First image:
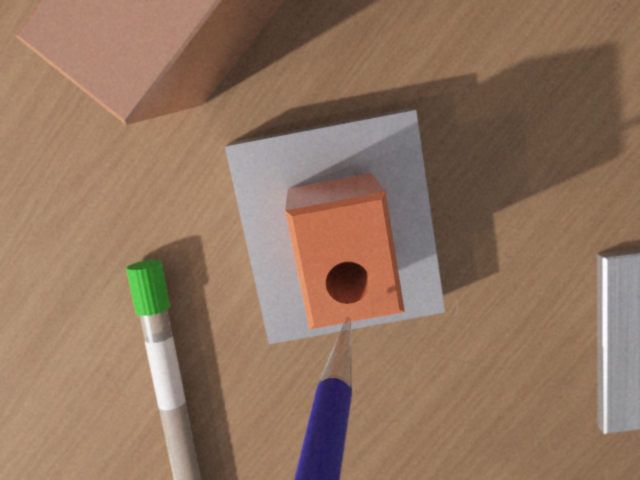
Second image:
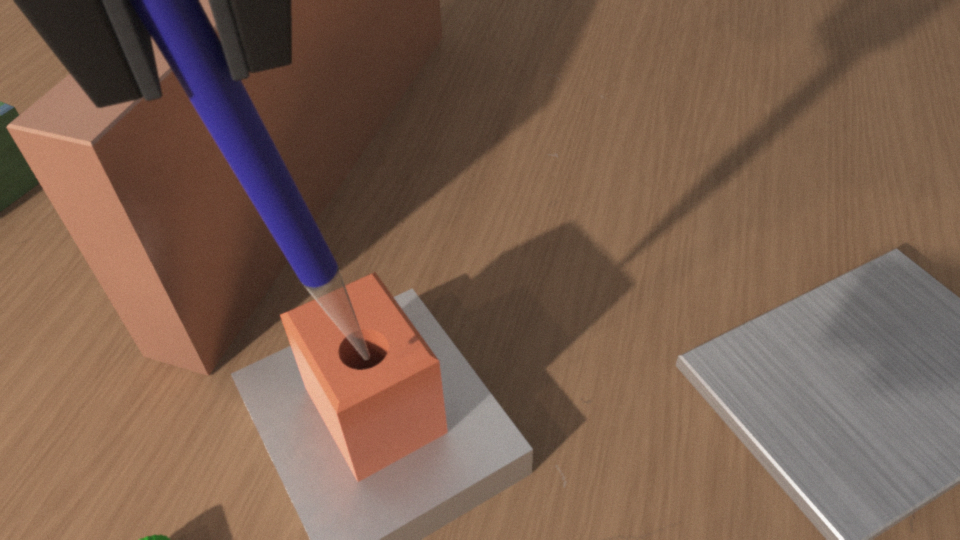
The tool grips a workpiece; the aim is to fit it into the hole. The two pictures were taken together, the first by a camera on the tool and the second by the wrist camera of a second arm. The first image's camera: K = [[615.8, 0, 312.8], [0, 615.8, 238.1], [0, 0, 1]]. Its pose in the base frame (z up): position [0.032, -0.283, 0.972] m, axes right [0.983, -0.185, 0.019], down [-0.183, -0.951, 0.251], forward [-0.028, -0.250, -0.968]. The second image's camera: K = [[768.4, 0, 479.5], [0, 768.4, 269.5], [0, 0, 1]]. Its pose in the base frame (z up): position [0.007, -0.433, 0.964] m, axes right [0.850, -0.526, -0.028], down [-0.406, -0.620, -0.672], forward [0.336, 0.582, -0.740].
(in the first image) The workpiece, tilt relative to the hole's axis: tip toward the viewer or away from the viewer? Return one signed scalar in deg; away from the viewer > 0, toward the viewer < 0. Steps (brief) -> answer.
Tip at (348,319)
50 mm back along its center line: (321,457)
If it were straight, that would be at (371,439)
The difference has a component of 11.3 px away from the viewer
At about 5.53 px/mm, that's 11.3 / 5.53 = 2.0 mm
Its tail end leans asin(2.0 / 50) = 2° that way, so its tip points toward the viewer
=> -2
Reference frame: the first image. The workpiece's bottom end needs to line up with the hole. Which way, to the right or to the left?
Right
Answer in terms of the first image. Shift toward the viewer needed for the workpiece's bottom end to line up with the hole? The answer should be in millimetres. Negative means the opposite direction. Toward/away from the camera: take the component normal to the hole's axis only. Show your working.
The first image: tip at (348,319), hole at (347,282)
The second image: tip at (366,356), hole at (363,349)
Let g be the gap along the axis, d the offset away from the first image's camera, and s the offset to the right in the first image
s ≈ -1.7 mm
In the first image it looks 8.5 mm out along the axis: 0.33 g + 0.94 d + 0.02 s = 8.5
In the second image it looks -1.7 mm out along the axis: 0.61 g - 0.76 d + 0.23 s = -1.7
Solving: g = 6.4 mm, d = 6.8 mm
=> 6.8
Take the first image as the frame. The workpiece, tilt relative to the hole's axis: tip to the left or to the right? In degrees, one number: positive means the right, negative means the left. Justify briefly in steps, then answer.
Tip at (348,319)
50 mm back along its center line: (321,457)
If it were straight, that would be at (371,439)
The difference has a component of 53.3 px to the left
At about 6.25 px/mm, that's 53.3 / 6.25 = 8.5 mm
Its tail end leans asin(8.5 / 50) = 10° that way, so its tip points to the right
=> 10
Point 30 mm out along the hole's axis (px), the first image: (358,331)
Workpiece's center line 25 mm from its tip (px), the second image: (329,291)
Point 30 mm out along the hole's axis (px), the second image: (341,254)
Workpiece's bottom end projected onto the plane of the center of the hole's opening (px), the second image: (371,374)
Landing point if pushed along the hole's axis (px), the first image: (346,310)
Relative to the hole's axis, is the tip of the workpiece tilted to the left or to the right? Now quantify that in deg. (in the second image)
9° right
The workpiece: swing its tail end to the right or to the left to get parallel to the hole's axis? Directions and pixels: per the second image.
Right
